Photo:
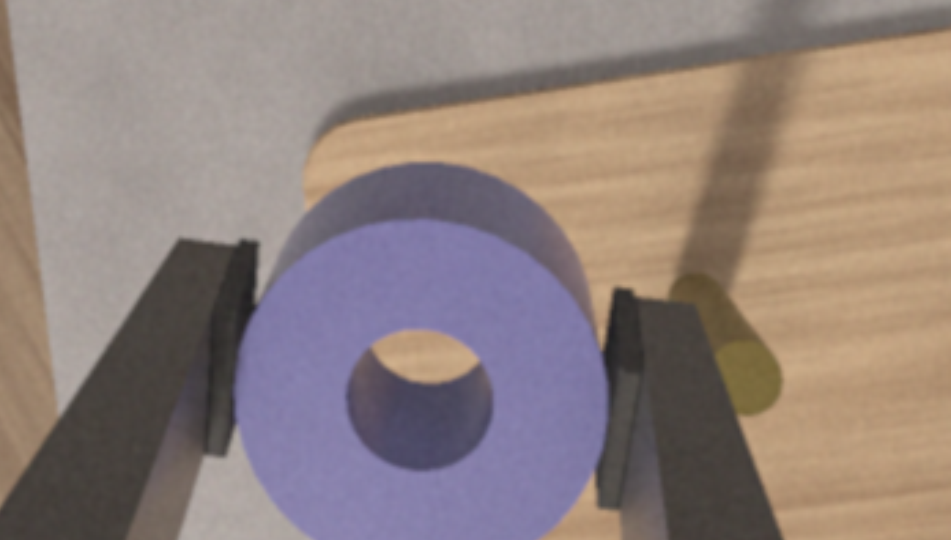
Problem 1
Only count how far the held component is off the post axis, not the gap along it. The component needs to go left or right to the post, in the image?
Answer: Right
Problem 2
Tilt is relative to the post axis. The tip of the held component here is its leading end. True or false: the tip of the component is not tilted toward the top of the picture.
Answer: False
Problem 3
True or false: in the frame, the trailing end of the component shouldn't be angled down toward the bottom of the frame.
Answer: True
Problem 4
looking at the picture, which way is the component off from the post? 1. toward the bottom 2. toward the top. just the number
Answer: 2
